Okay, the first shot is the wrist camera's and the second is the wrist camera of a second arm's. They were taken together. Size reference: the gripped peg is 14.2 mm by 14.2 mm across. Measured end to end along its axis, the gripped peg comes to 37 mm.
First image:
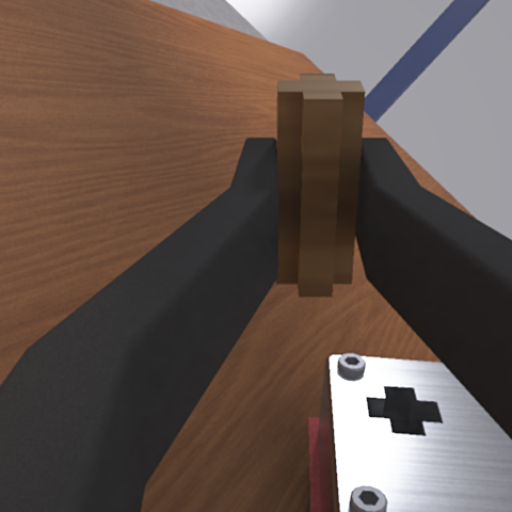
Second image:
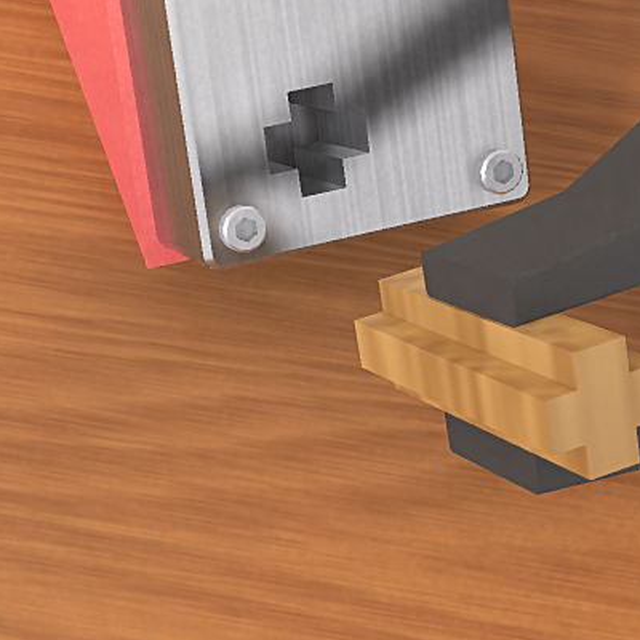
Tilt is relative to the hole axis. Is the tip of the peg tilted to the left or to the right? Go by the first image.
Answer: The tip is tilted to the right.
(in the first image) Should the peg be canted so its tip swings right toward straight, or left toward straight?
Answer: Left
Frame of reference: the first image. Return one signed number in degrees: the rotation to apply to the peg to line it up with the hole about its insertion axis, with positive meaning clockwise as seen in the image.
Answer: 3.0
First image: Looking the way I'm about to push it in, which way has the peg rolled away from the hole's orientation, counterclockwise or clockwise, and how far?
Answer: Counterclockwise, 3.0°.
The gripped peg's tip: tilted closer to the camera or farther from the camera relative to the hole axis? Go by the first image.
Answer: Farther
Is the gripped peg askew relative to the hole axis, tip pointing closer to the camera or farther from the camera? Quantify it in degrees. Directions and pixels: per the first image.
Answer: 5.1 deg farther
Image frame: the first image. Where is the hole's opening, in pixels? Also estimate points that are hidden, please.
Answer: (403, 409)
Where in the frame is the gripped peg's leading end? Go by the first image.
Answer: (312, 275)
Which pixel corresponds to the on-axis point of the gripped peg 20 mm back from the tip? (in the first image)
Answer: (316, 180)
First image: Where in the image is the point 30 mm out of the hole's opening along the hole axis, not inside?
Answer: (424, 277)
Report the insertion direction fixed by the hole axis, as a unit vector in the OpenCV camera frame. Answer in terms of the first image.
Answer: [-0.05, 0.93, 0.37]
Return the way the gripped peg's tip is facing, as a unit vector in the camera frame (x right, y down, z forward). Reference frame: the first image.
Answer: [0.00, 0.90, 0.44]
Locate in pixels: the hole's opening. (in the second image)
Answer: (317, 140)
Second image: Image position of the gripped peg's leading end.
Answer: (408, 327)
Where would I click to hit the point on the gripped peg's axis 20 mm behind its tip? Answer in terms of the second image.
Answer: (506, 367)
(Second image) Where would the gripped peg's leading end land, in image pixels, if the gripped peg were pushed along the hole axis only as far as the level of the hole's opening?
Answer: (316, 288)
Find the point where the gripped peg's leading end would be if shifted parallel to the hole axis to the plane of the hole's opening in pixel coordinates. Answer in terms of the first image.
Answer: (302, 392)
